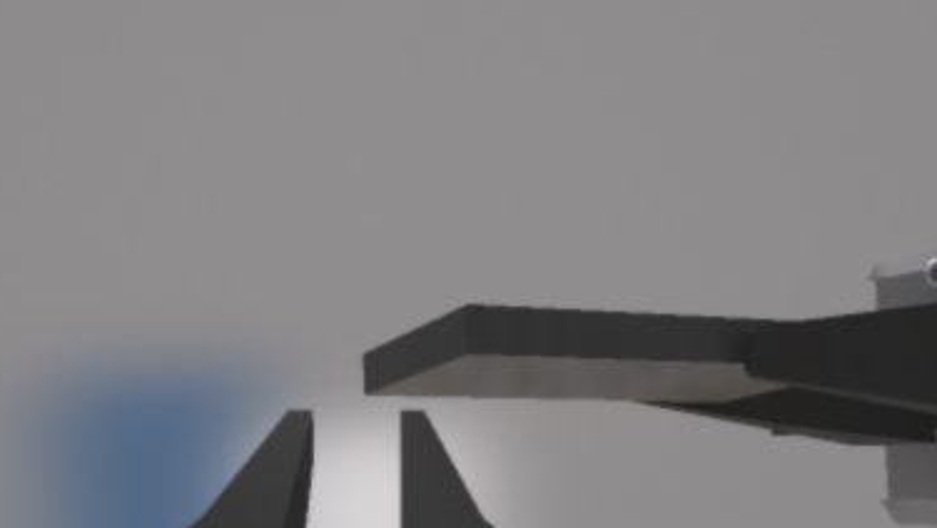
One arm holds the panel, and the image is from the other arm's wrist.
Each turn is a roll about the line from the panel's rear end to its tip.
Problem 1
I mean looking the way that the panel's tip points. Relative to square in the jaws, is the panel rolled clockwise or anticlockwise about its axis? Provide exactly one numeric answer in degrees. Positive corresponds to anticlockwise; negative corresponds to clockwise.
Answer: -5
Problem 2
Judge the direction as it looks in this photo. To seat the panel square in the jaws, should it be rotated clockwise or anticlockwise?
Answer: clockwise
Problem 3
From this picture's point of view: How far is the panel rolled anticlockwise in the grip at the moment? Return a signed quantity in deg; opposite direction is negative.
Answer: +5
